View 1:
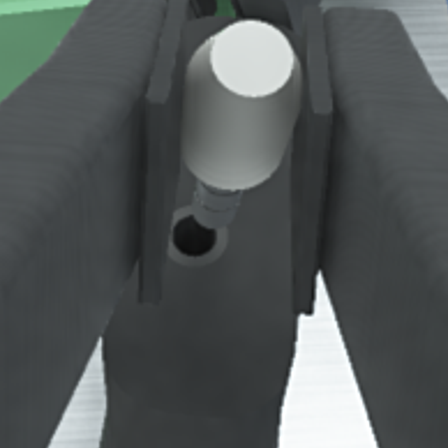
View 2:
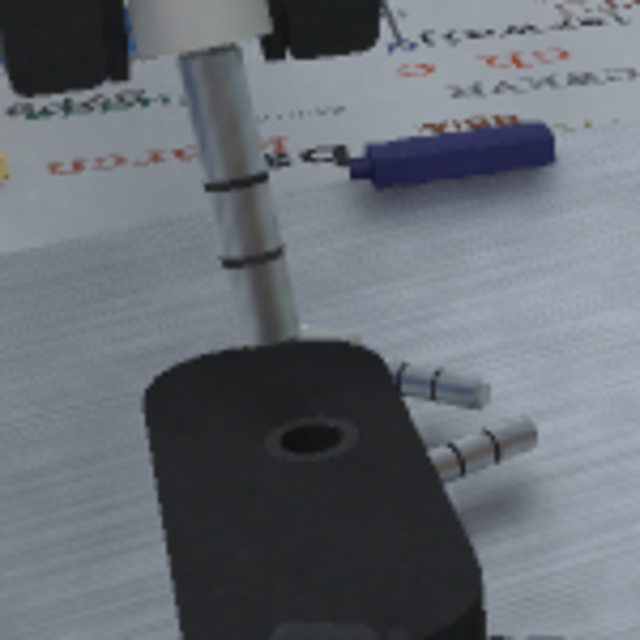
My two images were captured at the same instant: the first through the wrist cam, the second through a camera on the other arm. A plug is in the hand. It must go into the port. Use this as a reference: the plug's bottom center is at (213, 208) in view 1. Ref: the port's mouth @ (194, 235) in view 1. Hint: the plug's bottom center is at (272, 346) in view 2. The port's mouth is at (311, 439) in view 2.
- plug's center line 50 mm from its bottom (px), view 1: (248, 74)
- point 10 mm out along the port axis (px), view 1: (196, 204)
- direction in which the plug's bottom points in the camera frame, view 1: [-0.09, 0.45, 0.89]
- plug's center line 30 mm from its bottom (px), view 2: (206, 43)
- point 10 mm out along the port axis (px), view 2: (300, 352)
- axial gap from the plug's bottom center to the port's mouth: 10.8 mm
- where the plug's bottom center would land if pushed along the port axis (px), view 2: (285, 440)
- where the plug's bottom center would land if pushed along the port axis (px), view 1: (211, 242)
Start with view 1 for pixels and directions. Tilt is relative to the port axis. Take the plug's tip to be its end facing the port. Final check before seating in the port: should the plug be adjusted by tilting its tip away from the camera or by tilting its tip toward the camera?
It should be adjusted by tilting its tip 11° toward the camera.
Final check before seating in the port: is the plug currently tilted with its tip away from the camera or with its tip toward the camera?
It is tilted with its tip 11° away from the camera.
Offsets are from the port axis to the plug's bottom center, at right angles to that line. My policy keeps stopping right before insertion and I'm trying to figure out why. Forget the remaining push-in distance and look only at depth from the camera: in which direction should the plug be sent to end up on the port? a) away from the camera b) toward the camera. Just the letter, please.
a
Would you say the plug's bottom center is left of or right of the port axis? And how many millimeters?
right, 2.6 mm
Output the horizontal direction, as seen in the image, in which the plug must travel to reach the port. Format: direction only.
left
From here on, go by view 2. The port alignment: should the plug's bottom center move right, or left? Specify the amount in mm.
right, 2.7 mm
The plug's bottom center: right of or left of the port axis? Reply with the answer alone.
left
